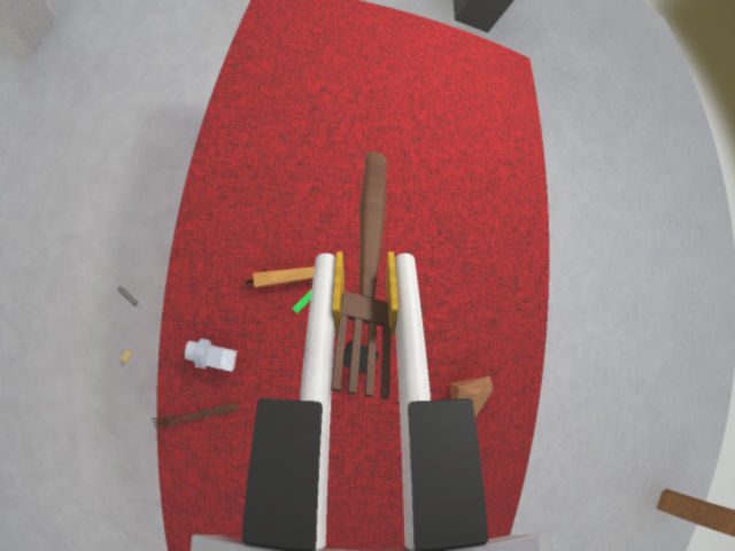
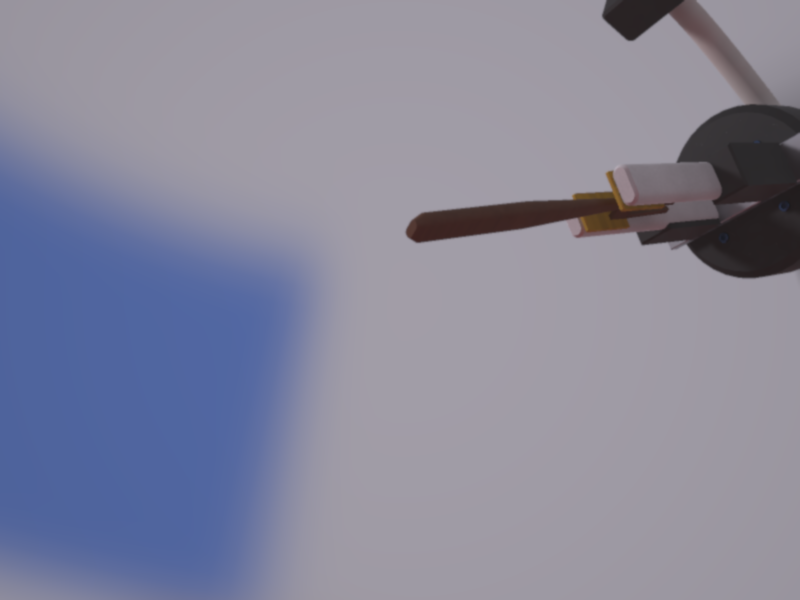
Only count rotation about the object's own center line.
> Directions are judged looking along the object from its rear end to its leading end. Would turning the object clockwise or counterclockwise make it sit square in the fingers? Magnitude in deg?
counterclockwise, 18.2°
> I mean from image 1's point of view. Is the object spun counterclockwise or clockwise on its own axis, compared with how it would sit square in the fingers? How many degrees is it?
clockwise, 18.2°
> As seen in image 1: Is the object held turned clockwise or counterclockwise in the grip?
clockwise
